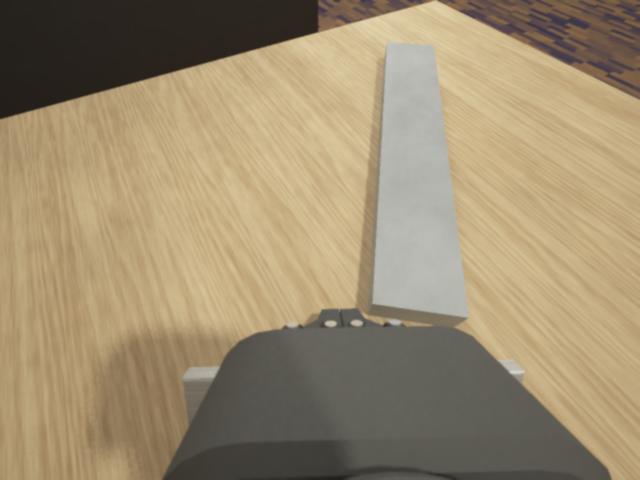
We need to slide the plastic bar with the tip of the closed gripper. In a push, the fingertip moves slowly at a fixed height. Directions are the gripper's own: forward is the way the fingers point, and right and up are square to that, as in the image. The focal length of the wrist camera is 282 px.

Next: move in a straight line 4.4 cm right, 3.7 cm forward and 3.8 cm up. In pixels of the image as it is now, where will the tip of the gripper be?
[411, 225]

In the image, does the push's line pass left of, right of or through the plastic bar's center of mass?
Right of it

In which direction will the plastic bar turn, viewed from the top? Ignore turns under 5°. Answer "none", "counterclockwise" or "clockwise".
counterclockwise
